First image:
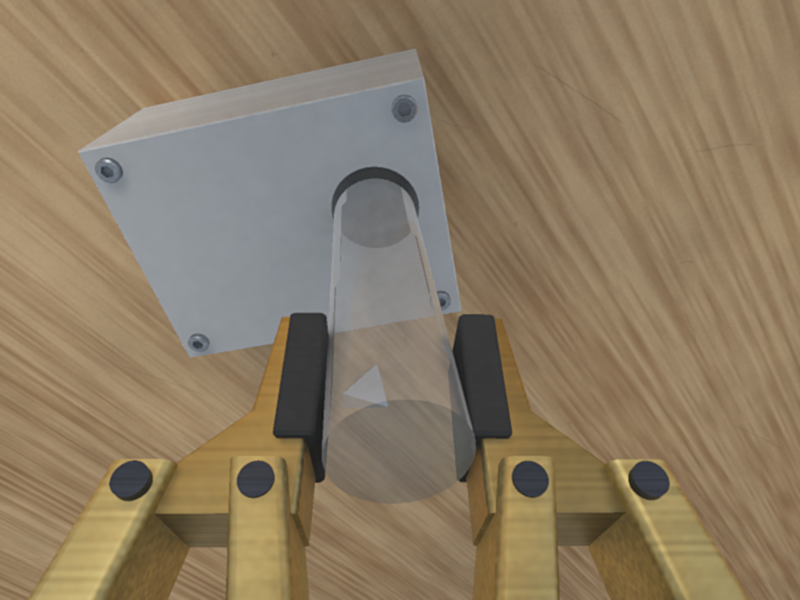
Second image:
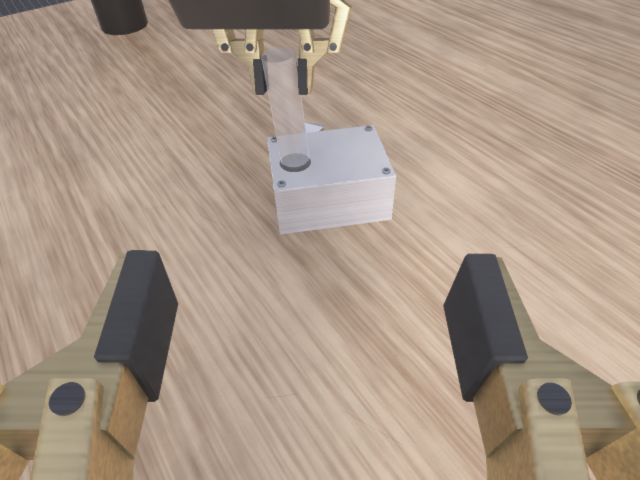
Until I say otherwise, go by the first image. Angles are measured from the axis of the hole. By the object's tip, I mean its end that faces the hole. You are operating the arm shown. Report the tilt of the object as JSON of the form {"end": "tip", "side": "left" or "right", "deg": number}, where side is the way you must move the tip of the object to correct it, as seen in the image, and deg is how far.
{"end": "tip", "side": "right", "deg": 4}

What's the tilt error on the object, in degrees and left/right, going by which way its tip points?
4° left

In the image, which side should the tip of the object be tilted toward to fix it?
Right

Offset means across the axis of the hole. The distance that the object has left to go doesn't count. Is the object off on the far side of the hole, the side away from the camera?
Yes
